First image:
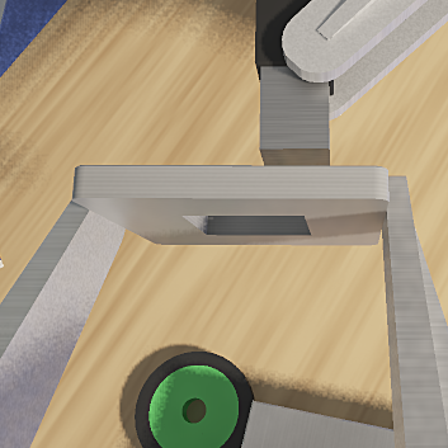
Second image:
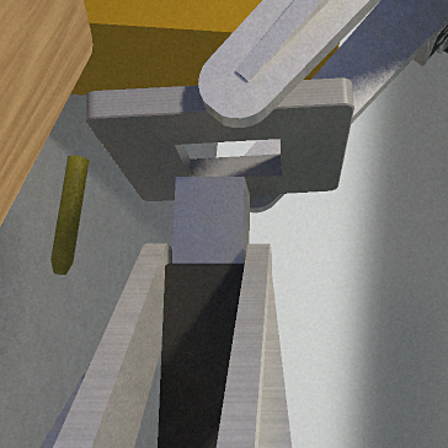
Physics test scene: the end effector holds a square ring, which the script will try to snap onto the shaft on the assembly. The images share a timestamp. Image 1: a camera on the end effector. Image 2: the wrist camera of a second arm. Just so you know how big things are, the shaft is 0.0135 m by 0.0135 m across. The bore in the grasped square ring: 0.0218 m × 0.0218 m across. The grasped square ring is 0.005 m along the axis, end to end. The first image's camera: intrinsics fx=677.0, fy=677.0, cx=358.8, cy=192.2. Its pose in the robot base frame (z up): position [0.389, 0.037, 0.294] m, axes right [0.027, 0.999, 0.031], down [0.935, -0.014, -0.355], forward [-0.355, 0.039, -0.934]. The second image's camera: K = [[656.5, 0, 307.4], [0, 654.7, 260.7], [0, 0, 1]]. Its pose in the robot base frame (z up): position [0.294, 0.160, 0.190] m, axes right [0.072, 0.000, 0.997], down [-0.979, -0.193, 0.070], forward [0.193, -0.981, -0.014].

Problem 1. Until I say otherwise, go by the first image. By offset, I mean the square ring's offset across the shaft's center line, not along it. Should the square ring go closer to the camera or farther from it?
Farther
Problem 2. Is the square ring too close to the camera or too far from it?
Too close
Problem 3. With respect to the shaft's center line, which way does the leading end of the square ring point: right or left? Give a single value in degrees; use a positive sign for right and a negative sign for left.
1
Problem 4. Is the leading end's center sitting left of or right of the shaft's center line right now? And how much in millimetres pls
8.5 mm left
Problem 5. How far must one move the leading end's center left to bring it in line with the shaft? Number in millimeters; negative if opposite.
-8.5
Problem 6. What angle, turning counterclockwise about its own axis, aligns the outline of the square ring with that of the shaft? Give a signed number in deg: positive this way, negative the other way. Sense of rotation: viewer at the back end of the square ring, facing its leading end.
-1
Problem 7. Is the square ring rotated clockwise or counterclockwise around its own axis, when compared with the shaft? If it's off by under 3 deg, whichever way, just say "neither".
neither
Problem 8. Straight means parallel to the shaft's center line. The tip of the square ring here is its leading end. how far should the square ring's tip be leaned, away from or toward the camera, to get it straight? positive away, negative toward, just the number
+4°
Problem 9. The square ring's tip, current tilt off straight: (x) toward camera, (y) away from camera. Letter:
x
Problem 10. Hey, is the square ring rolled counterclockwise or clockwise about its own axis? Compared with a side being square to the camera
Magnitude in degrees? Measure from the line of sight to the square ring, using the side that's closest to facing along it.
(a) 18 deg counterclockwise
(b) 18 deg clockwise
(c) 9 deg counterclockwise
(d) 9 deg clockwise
c
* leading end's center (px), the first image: (252, 198)
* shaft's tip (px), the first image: (296, 160)
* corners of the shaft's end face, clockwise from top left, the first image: (259, 149), (329, 148), (330, 170), (266, 171)
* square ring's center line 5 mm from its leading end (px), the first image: (251, 223)
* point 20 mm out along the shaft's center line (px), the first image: (296, 257)
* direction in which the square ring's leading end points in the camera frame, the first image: [0.00, -0.98, 0.22]
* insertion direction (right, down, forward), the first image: [-0.02, -0.96, 0.29]
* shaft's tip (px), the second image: (214, 187)
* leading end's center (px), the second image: (232, 161)
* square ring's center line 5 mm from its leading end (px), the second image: (231, 140)
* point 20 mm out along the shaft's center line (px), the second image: (217, 97)
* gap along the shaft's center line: 8.7 mm
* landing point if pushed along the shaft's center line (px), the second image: (231, 198)
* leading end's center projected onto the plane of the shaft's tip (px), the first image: (253, 156)
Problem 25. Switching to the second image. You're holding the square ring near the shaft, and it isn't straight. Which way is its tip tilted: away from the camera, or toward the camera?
toward
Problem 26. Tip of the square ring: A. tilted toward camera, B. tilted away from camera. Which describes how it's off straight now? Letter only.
A
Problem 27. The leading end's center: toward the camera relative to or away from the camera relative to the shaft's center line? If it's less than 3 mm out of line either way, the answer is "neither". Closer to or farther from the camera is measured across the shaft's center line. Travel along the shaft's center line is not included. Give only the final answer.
away
